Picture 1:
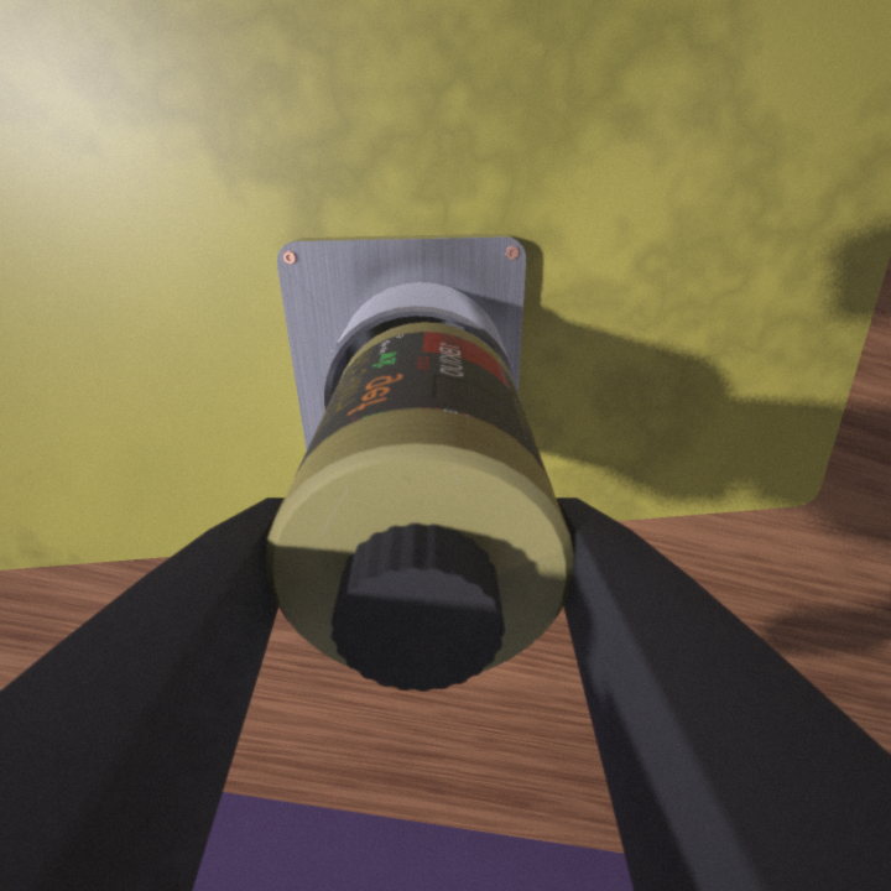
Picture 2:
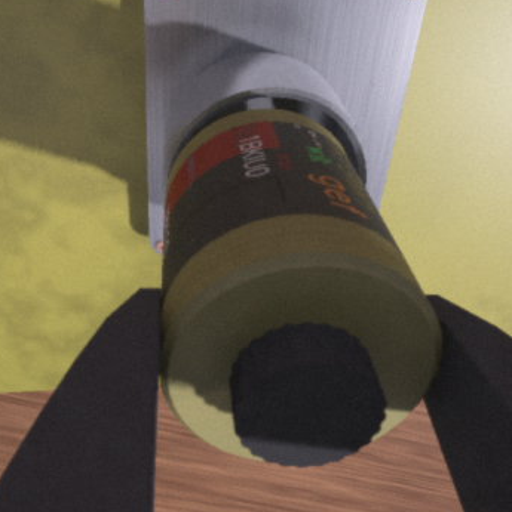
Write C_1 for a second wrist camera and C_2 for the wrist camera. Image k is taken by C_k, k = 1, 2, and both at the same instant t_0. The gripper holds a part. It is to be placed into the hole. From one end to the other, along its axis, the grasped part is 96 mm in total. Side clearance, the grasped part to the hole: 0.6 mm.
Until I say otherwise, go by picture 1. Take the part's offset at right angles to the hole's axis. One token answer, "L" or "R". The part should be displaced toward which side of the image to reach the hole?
L
